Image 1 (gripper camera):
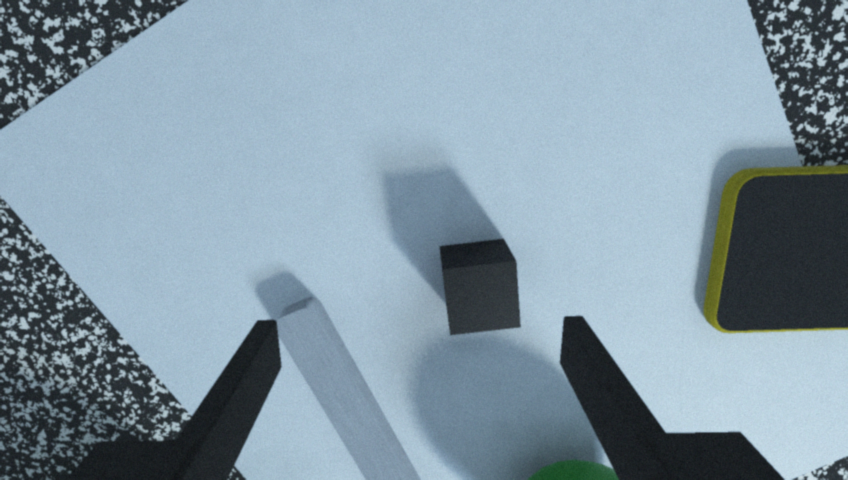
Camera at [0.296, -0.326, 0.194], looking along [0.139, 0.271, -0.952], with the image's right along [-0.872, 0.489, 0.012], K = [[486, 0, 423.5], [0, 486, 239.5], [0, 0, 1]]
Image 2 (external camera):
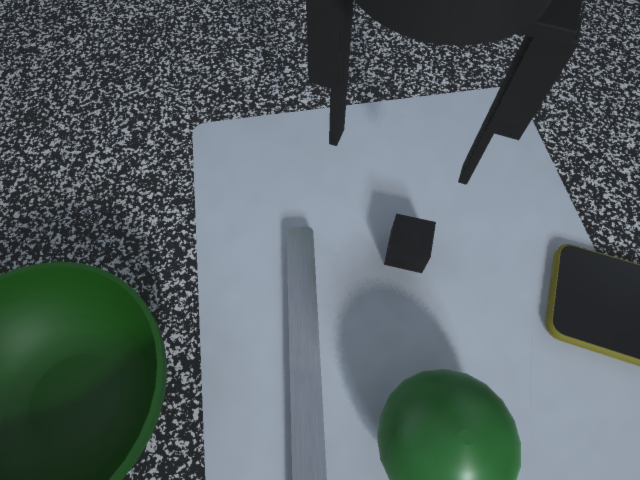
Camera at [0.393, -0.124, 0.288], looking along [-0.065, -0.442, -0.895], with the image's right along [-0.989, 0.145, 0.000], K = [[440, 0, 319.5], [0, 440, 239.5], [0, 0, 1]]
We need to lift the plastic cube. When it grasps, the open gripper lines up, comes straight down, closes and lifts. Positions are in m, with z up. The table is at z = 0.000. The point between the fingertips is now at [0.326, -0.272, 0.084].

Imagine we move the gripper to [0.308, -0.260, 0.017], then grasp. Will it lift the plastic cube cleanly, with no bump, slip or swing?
Yes.
